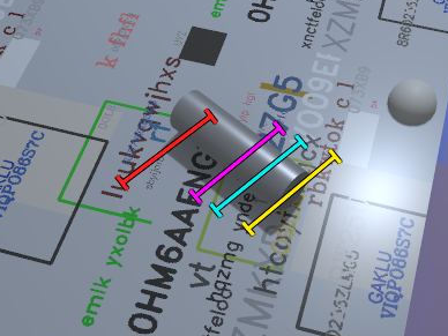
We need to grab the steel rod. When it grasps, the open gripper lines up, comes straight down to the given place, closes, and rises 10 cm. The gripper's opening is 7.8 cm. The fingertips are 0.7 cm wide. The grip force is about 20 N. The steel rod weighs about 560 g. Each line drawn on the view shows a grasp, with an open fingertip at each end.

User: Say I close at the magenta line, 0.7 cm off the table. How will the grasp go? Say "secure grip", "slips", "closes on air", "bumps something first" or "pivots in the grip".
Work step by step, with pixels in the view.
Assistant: Open fingertips: (195, 196) and (279, 128)
Way in: clear.
The fingers overlap it by 2.3 cm from their tips.
Width at the pads: 3.0 cm
Once gripped, the pads press on it head-on.
Weight: about 560 g
Center of mass: (238, 149), 0.3 cm horizontally from the middle of where it's gripped
The pads can hold that.
Answer: secure grip
